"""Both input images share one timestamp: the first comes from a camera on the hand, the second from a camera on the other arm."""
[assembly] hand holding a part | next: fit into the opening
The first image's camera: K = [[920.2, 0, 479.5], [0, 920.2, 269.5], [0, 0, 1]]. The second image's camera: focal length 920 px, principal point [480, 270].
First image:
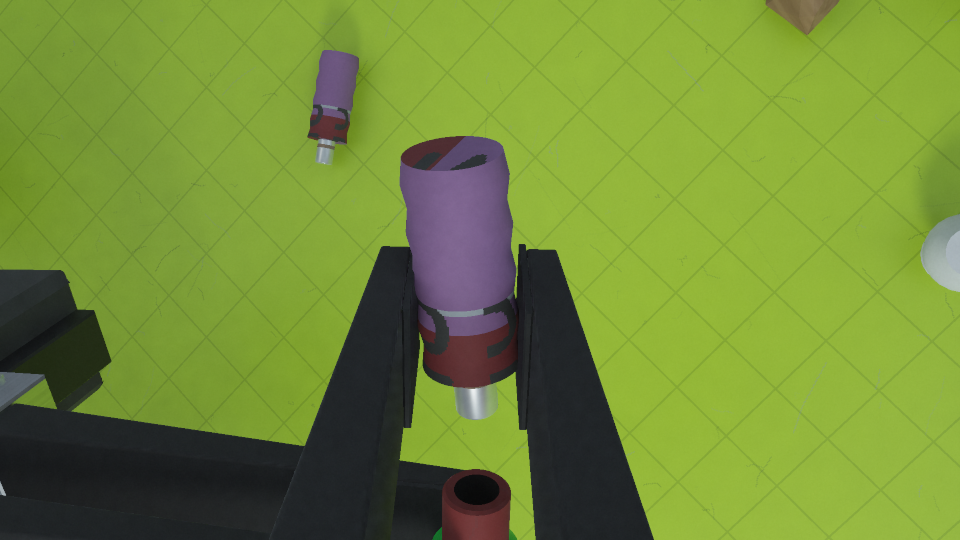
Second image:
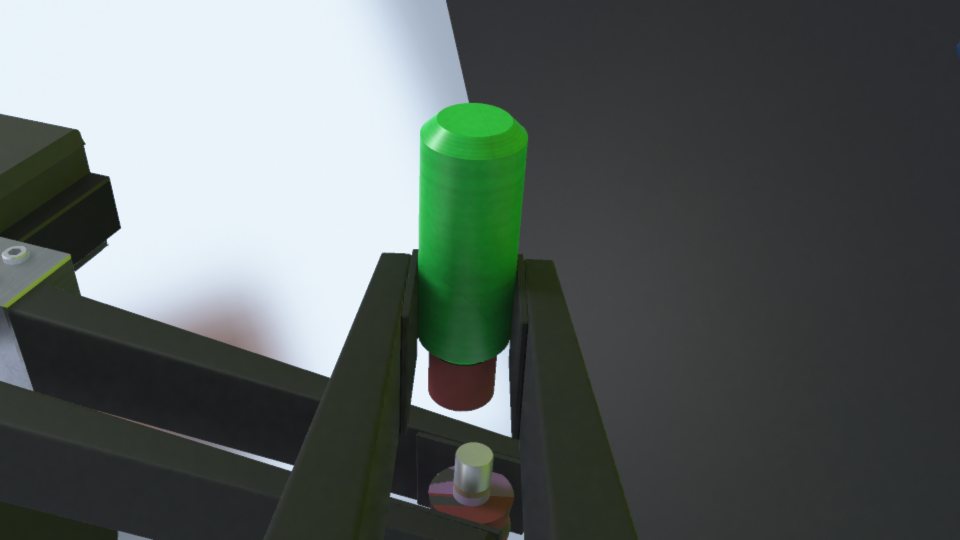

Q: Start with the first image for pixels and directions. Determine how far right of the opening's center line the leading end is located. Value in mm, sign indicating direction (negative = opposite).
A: -0.2
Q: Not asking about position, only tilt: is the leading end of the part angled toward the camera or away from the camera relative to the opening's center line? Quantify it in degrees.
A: 0.7° toward
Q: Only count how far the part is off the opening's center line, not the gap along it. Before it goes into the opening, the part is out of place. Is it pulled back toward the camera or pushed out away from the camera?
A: Pushed out
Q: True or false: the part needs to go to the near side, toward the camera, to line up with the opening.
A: True
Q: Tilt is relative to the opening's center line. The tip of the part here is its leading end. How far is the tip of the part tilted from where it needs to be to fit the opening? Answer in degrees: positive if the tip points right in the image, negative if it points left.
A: +6.0°
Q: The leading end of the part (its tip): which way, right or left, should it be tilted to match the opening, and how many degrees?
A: Left, 6.0°
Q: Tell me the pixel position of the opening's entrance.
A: [476, 489]
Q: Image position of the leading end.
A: [477, 407]
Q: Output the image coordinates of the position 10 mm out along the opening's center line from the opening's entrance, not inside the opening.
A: [478, 426]
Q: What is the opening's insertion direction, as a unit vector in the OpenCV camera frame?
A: [-0.02, 0.89, 0.46]
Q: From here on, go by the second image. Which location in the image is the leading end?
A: [474, 454]
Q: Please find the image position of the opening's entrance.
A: [461, 390]
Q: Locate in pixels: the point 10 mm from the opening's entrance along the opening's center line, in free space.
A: [458, 443]
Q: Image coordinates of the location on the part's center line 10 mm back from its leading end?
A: [470, 507]
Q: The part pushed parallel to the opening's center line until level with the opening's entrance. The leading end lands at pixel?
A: [478, 396]
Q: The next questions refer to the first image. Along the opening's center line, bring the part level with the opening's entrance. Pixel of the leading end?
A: [475, 476]
